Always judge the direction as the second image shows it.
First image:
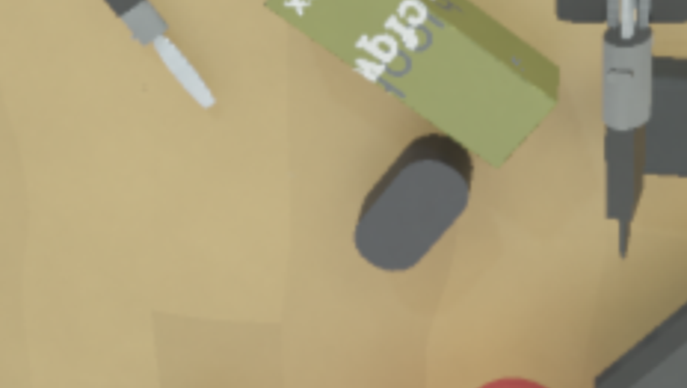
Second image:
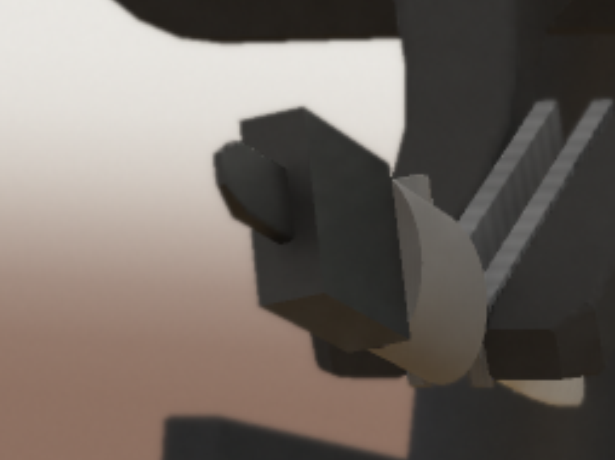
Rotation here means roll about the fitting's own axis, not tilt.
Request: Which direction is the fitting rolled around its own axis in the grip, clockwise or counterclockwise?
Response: Counterclockwise
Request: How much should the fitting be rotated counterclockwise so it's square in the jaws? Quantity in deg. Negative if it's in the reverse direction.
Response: -11
